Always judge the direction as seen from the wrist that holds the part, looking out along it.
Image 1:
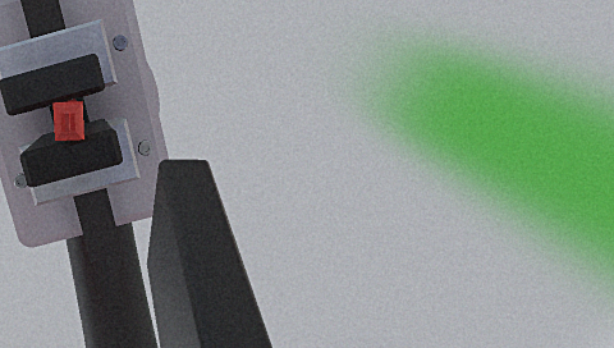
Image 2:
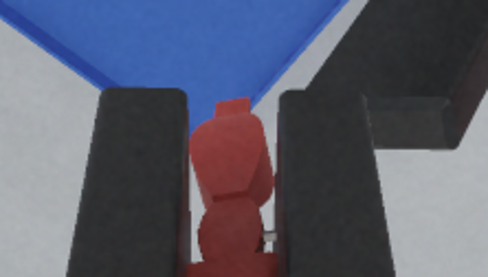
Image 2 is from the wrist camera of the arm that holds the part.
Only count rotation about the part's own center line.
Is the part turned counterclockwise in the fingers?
Yes

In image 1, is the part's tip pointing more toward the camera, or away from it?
Toward

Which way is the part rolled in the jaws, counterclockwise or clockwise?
Counterclockwise

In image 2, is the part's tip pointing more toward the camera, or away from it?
Away
